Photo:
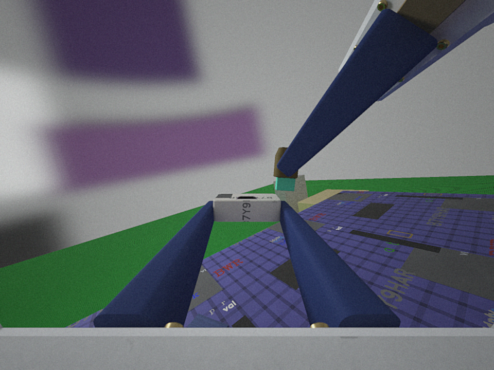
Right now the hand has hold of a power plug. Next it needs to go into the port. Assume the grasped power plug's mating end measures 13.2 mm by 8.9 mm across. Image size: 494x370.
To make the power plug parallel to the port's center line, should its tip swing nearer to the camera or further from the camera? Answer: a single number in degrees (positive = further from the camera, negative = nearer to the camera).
2.4
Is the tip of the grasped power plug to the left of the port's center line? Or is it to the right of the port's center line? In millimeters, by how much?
28.4 mm right
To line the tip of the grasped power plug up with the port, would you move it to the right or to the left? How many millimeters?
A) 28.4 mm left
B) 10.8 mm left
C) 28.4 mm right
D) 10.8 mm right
A
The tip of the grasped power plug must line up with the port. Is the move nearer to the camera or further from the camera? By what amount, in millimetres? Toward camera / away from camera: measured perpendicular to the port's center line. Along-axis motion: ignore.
Unclear from this view: probably between 4.0 mm nearer and 10.0 mm further. A closer look or another angle would help.
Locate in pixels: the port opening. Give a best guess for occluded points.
x=246, y=197
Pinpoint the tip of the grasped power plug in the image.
x=284, y=190
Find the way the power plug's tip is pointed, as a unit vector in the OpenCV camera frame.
[-0.07, 0.99, 0.11]
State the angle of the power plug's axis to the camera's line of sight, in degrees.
83.0
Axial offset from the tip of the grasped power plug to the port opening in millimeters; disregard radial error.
6.6 mm
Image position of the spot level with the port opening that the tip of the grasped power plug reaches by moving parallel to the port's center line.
x=283, y=198
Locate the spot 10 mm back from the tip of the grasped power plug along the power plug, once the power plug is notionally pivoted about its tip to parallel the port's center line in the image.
x=284, y=176
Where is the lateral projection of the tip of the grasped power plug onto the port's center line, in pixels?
x=246, y=189
